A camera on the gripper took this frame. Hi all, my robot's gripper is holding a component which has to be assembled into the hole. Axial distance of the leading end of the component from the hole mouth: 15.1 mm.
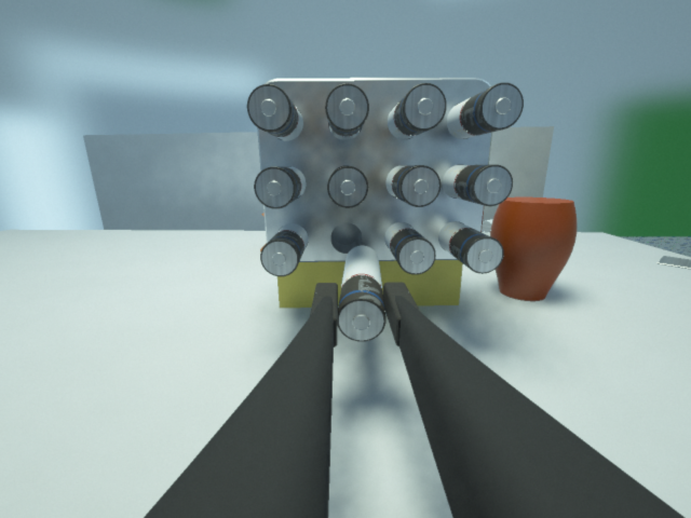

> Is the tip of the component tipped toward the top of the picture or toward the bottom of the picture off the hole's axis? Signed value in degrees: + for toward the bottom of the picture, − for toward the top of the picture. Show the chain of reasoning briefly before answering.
Tip at [362, 261]
50 mm back along its center line: [361, 302]
If it were straight, that would be at [370, 295]
The difference has a component of 6.9 px toward the bottom of the picture
At about 2.25 px/mm, that's 6.9 / 2.25 = 3.1 mm
Its back end leans asin(3.1 / 50) = 4° that way, so its tip points toward the top of the picture
Answer: -4

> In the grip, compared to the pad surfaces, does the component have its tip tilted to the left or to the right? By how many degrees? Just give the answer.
4 deg right

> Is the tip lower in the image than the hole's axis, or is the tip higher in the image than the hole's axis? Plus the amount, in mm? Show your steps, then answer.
Tip at [362, 261], hole at [346, 238]
Gap along the axis ≈ 15.1 mm
Pushed straight in, it lands at [360, 253]
Its miss has a component of 15.6 px toward the bottom of the picture
Scale that way ≈ 1.62 px/mm
Offset = 15.6 / 1.62 = 9.6 mm
Answer: 9.6 mm lower

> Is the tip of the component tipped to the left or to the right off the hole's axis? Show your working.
Tip at [362, 261]
50 mm back along its center line: [361, 302]
If it were straight, that would be at [370, 295]
The difference has a component of 8.9 px to the left
At about 2.43 px/mm, that's 8.9 / 2.43 = 3.7 mm
Its back end leans asin(3.7 / 50) = 4° that way, so its tip points to the right
Answer: right
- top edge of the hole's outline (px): [346, 222]
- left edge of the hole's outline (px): [330, 238]
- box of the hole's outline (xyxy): [330, 222, 362, 253]
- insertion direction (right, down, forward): [-0.02, -0.28, 0.96]
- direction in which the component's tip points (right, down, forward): [0.06, -0.33, 0.94]
